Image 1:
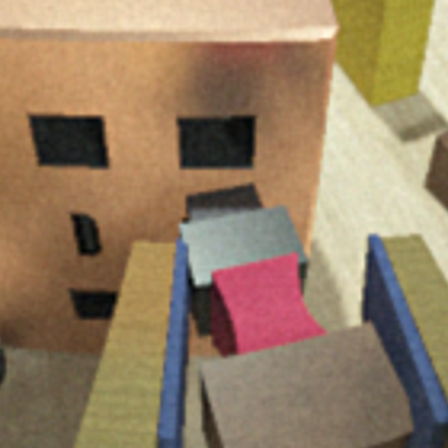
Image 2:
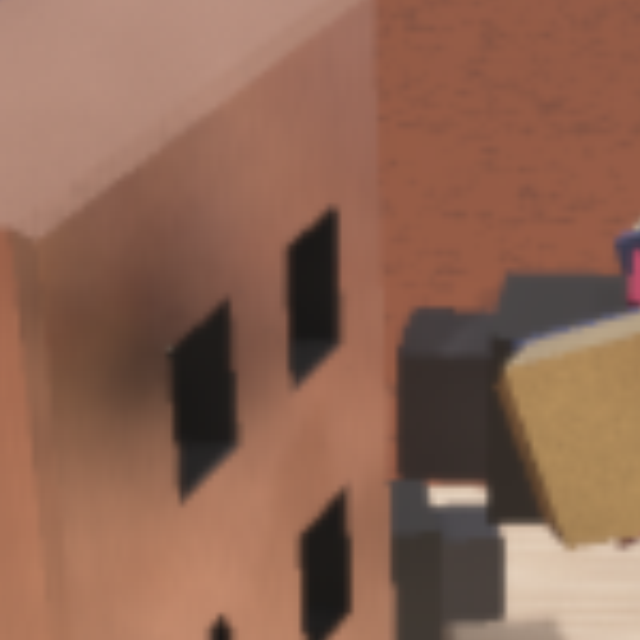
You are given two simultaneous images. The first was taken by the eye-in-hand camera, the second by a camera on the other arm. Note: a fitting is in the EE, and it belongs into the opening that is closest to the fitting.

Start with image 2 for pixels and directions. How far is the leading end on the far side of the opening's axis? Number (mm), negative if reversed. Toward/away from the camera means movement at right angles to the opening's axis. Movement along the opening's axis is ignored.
3.2
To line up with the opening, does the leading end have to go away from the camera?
no
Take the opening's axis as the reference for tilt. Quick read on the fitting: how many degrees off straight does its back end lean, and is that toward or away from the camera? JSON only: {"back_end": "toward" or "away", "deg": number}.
{"back_end": "away", "deg": 12}
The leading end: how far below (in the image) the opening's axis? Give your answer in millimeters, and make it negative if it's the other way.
7.6
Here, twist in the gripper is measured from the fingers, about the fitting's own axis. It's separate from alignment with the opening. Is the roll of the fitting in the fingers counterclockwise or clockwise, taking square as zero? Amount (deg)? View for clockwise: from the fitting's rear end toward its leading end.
0 deg
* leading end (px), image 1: (219, 209)
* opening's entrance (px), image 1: (216, 144)
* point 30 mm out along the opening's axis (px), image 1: (221, 287)
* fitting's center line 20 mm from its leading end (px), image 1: (251, 303)
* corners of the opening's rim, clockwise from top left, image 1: (178, 117), (254, 116), (252, 167), (180, 169)
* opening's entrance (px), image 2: (314, 297)
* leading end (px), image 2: (402, 393)
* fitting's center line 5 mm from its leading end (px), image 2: (458, 395)
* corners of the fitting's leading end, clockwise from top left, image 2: (409, 311), (409, 428), (395, 475), (395, 356)
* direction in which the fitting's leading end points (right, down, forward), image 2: [-0.99, -0.06, 0.15]
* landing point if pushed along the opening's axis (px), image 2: (319, 385)
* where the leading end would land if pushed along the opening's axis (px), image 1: (218, 175)
